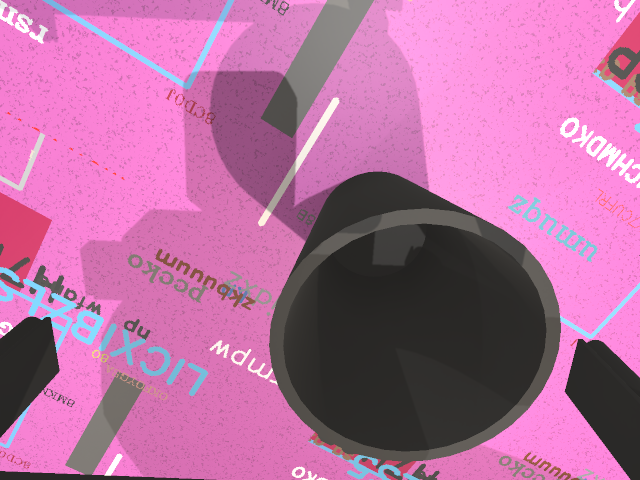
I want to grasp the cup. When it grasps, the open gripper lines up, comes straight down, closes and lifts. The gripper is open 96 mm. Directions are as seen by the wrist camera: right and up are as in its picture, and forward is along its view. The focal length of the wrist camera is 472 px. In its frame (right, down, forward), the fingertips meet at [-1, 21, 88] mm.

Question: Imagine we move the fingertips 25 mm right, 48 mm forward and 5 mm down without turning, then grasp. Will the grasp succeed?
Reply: Yes.

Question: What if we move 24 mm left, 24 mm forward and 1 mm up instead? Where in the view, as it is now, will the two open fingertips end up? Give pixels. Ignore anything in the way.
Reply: [11, 318] and [417, 335]

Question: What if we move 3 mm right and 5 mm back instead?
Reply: [57, 350] and [600, 372]

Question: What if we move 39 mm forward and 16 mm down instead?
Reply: [137, 370] and [493, 385]

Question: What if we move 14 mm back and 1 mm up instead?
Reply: [7, 359] and [616, 384]
